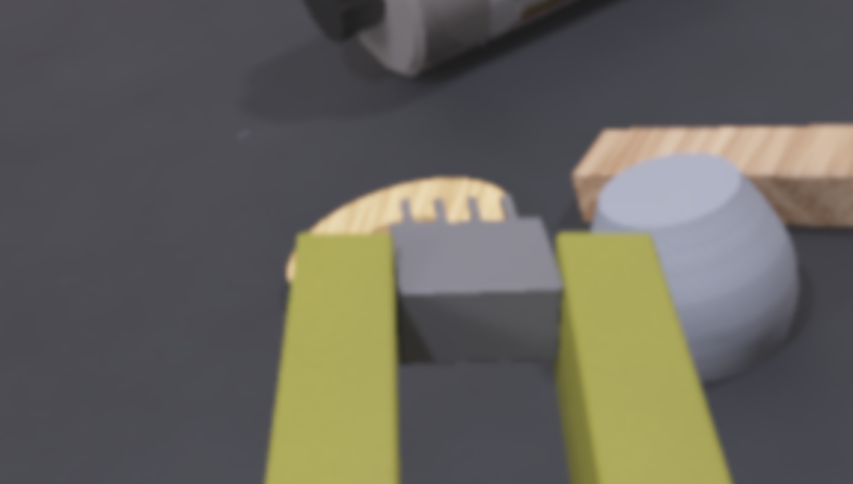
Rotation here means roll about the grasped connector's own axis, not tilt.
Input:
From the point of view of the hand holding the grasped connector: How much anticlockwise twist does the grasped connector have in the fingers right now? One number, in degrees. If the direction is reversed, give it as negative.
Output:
0

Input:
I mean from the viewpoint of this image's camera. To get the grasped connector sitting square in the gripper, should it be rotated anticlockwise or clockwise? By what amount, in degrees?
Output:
0°

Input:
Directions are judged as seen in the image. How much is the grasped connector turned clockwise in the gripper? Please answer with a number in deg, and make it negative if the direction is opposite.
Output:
0
